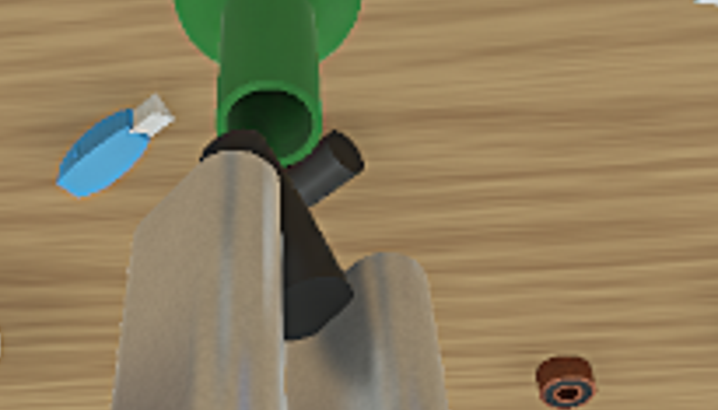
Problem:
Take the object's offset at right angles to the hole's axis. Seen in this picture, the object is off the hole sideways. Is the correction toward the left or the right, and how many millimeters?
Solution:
Toward the right, 5.0 mm
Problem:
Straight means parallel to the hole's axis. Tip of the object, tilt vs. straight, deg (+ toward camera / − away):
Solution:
9.9°
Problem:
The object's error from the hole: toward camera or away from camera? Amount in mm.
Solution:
Toward camera, 2.2 mm.
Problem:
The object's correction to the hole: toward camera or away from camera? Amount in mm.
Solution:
Away from camera, 2.2 mm.
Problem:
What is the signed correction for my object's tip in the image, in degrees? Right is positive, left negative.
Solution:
19.7°
